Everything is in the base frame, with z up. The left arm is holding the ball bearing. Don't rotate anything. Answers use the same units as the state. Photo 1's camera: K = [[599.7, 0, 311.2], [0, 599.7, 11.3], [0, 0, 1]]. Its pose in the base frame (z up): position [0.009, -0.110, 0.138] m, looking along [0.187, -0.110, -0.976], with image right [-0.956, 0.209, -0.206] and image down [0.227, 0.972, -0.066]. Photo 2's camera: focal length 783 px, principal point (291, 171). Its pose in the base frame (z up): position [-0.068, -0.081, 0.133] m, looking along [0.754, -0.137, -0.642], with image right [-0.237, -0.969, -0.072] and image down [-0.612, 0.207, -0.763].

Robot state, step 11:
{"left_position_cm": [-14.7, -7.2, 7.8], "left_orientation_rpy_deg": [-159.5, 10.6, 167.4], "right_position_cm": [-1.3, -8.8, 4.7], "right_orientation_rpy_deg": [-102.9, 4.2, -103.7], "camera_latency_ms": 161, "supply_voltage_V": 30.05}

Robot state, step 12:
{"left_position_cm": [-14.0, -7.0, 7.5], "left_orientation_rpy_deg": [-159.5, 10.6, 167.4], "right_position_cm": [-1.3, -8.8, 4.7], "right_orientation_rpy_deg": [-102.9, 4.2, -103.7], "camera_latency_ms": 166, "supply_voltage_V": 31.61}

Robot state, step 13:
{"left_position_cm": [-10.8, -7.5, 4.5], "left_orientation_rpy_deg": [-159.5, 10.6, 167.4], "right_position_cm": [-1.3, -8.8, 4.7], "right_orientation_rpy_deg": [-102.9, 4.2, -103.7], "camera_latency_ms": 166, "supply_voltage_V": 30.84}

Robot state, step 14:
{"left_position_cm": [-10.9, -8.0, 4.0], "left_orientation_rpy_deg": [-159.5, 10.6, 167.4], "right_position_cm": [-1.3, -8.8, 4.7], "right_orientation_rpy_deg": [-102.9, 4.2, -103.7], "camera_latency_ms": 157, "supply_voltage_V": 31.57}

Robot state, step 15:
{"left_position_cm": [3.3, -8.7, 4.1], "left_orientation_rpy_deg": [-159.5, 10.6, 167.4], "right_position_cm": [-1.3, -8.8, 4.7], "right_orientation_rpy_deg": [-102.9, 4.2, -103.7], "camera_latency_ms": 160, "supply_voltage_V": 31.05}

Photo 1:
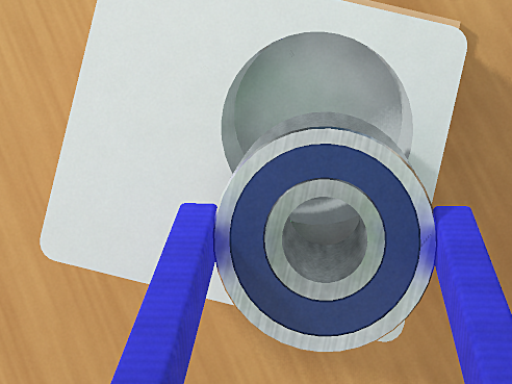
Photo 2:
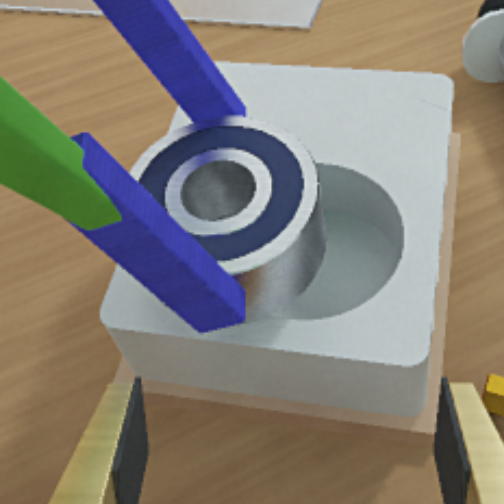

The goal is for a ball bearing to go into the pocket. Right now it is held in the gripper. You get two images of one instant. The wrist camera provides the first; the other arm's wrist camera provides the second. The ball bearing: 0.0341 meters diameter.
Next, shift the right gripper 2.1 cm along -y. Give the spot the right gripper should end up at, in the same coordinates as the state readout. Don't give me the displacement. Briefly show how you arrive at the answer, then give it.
Now at [-1.3, -8.8, 4.7]
Move by [0.0, -2.1, 0.0]
x: -1.3 + 0.0 = -1.3
y: -8.8 - 2.1 = -10.9
z: 4.7 + 0.0 = 4.7
Answer: [-1.3, -10.9, 4.7]
